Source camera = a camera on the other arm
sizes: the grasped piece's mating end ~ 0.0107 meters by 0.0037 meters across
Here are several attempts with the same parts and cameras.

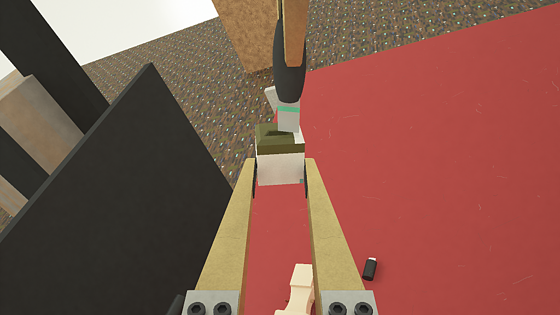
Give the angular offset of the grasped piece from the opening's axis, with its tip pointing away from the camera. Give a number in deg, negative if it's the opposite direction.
5

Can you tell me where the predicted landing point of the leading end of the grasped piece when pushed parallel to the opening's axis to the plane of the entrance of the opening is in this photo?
(289, 131)

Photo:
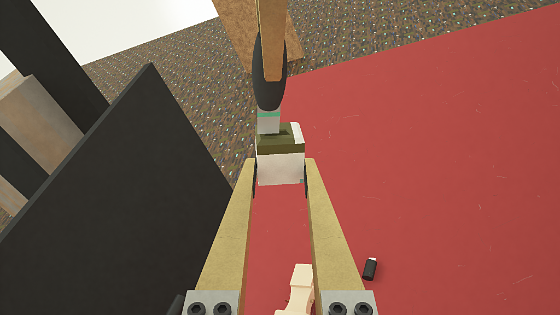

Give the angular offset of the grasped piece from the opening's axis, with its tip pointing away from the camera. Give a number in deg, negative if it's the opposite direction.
17

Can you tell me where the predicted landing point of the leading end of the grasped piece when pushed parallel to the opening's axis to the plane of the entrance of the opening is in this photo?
(267, 132)

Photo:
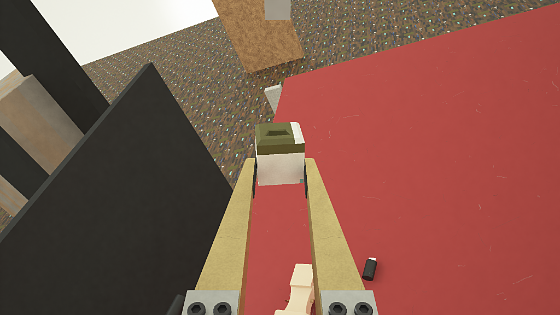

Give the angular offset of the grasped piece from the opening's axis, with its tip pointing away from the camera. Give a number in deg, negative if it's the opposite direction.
0

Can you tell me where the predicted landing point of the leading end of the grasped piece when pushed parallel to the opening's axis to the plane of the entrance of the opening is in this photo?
(277, 132)

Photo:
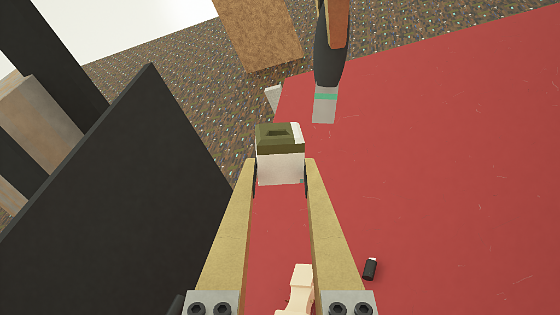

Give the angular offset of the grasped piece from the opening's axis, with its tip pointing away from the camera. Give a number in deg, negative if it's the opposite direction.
-10

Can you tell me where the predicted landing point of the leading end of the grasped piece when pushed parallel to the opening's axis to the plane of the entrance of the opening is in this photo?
(321, 136)
